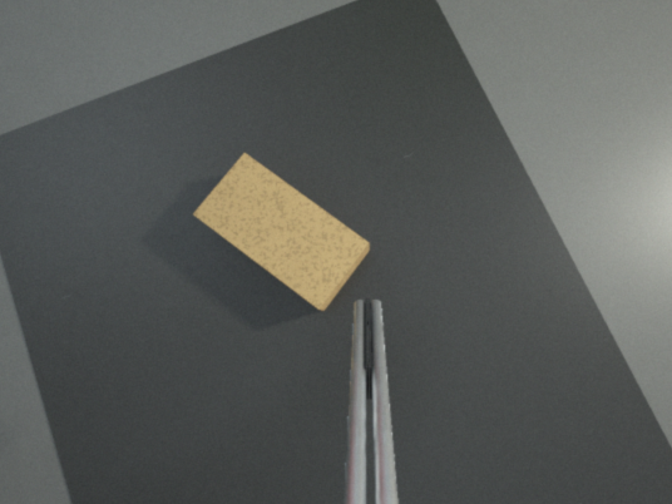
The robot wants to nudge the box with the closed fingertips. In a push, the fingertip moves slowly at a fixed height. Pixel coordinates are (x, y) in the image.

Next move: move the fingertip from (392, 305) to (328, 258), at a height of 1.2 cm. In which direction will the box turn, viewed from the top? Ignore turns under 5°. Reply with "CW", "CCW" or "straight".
straight
